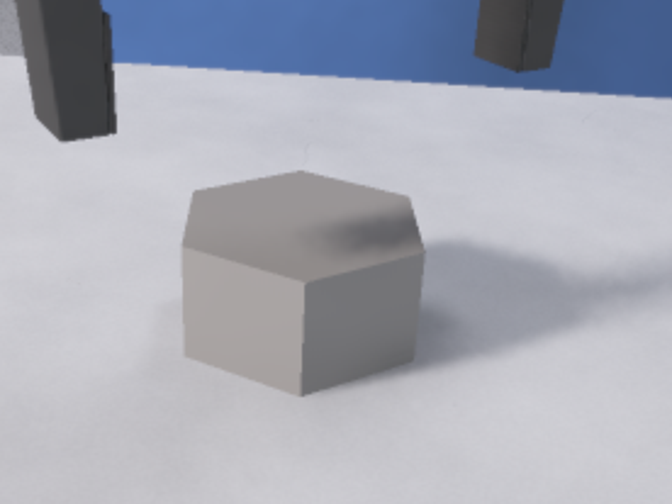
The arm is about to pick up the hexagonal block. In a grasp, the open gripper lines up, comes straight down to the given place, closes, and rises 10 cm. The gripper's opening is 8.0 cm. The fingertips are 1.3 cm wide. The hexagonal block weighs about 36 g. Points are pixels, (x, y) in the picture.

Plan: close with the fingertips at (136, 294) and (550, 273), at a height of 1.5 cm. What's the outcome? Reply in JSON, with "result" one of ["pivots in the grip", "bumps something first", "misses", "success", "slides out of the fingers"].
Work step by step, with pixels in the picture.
Way in: clear.
The fingers overlap it by 0.9 cm from their tips.
Width at the pads: 4.4 cm
Once gripped, the pads press on it head-on.
Weight: about 36 g
Center of mass: (300, 273), 1.0 cm horizontally from the middle of where it's gripped
The pads can hold that.
Answer: {"result": "success"}
